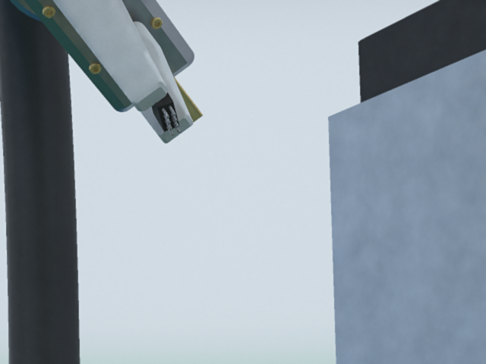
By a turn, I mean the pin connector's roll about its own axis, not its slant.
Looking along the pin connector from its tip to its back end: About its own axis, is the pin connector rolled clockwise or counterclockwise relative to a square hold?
clockwise
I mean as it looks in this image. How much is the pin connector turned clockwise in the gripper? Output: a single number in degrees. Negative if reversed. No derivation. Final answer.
20
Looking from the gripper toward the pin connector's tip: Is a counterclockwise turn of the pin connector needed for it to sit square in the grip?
no
